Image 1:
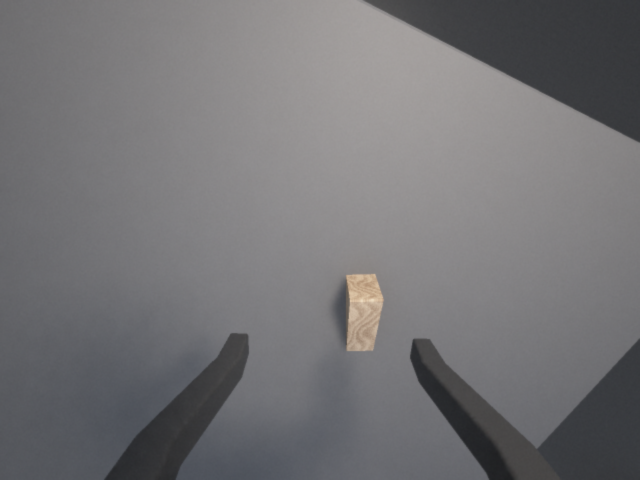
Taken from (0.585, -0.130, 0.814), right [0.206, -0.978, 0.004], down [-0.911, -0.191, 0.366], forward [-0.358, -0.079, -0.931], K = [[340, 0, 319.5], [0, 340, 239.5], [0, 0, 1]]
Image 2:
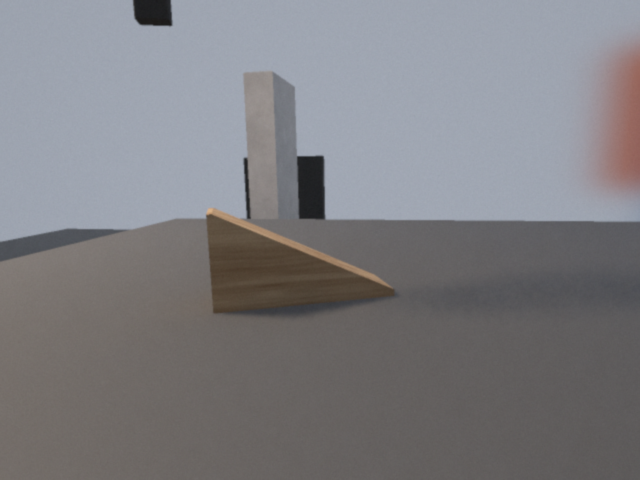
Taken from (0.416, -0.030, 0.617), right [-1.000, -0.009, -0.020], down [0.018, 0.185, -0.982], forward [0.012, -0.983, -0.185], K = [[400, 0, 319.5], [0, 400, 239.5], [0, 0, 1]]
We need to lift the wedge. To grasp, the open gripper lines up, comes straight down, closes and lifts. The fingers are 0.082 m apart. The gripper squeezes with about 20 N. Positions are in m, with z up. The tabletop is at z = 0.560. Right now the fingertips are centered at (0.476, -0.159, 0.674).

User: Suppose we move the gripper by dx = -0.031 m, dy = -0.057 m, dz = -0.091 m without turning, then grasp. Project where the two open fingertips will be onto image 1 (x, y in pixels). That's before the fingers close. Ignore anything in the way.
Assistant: (337, 312) and (439, 316)

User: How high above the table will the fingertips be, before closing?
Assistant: 0.023 m

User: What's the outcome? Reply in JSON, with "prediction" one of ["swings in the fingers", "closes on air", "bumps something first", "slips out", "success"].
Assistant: {"prediction": "success"}

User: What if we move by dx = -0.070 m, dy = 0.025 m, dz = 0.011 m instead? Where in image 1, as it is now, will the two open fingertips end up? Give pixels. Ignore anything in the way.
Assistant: (182, 453) and (334, 456)

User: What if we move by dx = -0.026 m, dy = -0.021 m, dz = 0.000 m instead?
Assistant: (281, 390) and (433, 394)
